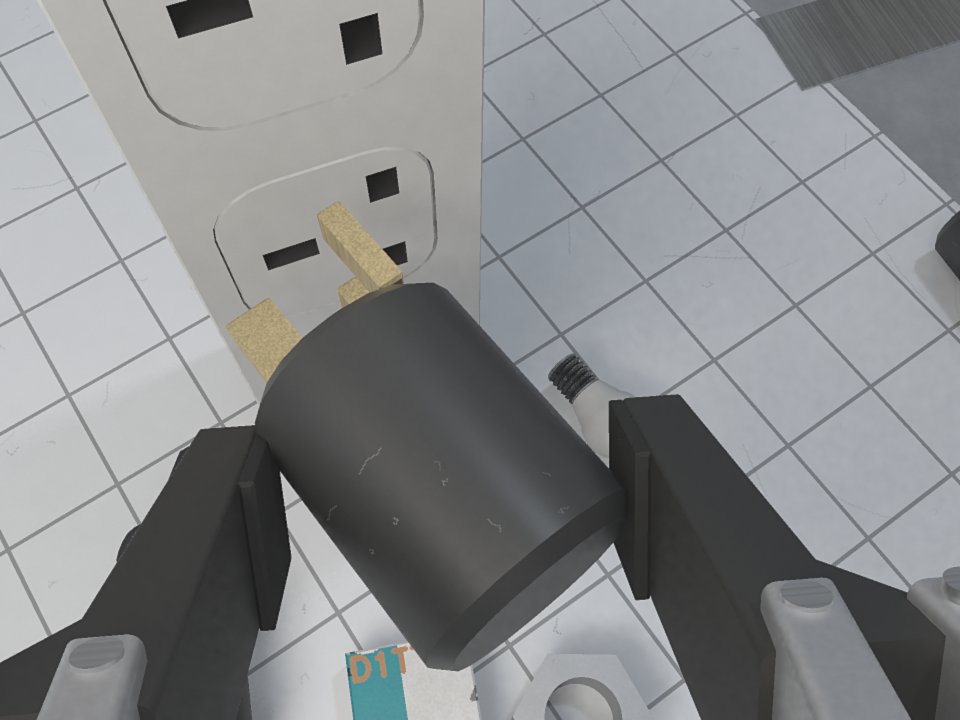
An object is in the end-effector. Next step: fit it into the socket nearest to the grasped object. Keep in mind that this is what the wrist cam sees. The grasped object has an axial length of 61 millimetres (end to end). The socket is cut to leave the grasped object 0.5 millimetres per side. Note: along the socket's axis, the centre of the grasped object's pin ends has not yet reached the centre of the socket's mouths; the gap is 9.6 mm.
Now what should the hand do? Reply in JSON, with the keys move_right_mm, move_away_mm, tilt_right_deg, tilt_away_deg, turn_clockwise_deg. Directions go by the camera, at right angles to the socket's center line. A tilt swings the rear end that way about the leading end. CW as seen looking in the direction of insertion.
{"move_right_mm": 9.6, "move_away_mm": 6.1, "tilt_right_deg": -17, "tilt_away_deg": 0, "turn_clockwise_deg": 0}
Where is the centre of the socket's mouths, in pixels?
(334, 240)
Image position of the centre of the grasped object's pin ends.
(289, 289)
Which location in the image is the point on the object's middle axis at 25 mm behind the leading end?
(384, 404)
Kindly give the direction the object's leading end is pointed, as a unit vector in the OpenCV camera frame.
[-0.63, -0.71, 0.33]
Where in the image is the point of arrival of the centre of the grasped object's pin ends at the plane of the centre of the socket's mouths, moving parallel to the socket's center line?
(271, 240)
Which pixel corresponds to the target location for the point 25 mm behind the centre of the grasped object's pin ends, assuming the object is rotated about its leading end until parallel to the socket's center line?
(338, 429)
